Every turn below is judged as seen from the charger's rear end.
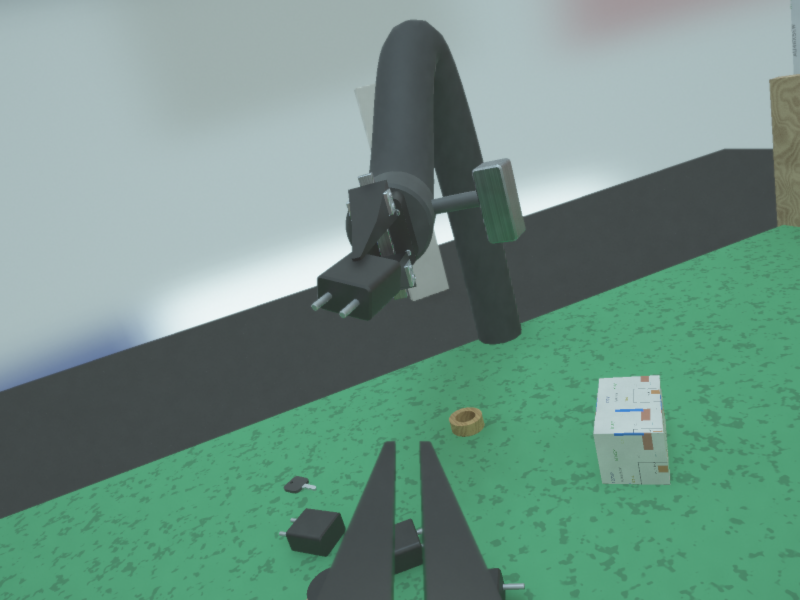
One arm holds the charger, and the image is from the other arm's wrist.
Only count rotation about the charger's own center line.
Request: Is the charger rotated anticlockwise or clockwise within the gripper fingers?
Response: anticlockwise
